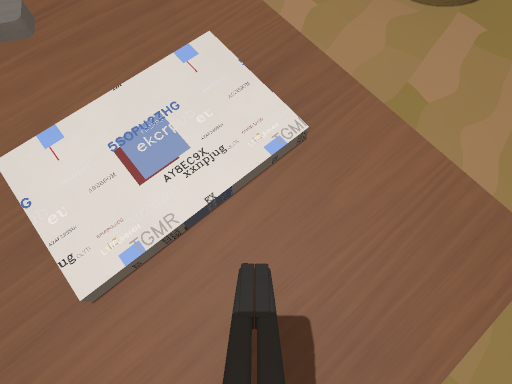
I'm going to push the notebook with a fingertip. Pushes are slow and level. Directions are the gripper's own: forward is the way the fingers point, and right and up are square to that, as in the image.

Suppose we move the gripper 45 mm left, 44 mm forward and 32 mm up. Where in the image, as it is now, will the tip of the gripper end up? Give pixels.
(165, 156)

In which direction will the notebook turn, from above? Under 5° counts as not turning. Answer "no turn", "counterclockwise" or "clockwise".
no turn
